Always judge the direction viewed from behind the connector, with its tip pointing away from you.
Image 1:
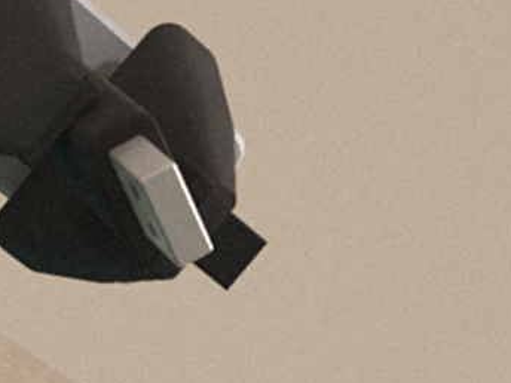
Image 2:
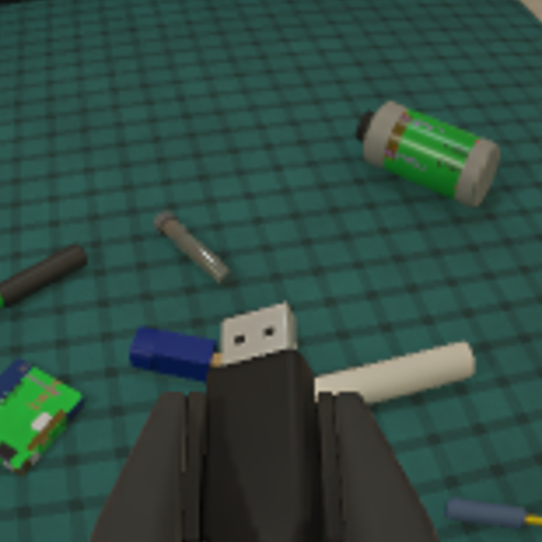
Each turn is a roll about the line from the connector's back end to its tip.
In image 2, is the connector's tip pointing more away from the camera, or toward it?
Away

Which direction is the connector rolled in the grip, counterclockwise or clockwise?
Counterclockwise
